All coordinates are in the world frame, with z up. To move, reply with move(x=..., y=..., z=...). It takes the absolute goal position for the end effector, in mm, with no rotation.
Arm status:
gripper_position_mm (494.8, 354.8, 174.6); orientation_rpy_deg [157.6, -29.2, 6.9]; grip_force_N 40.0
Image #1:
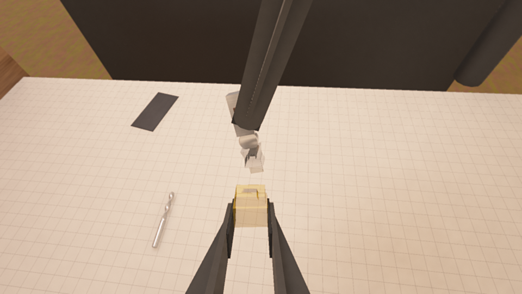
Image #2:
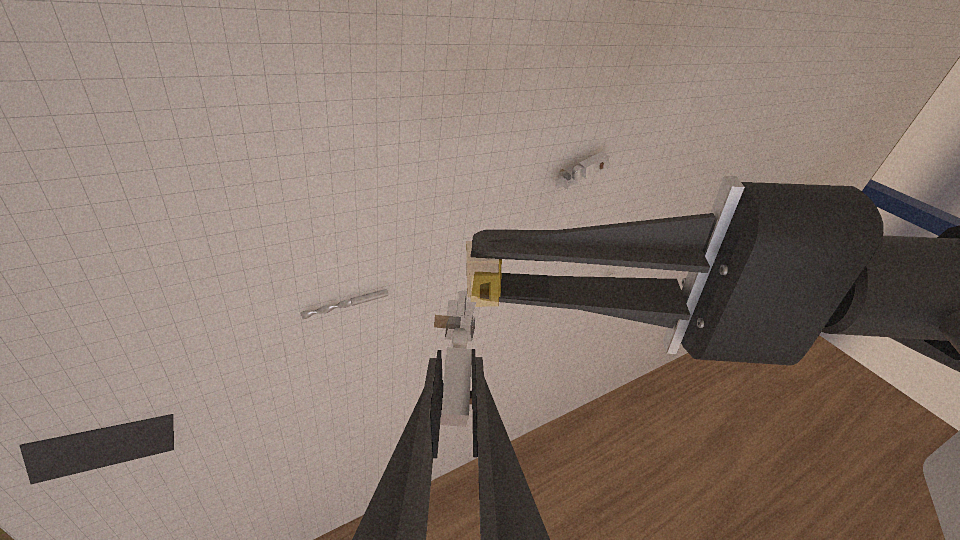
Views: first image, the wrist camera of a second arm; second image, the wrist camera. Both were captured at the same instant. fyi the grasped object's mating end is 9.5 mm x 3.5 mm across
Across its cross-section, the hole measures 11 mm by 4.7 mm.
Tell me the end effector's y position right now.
354.8

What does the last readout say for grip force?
40.0 N
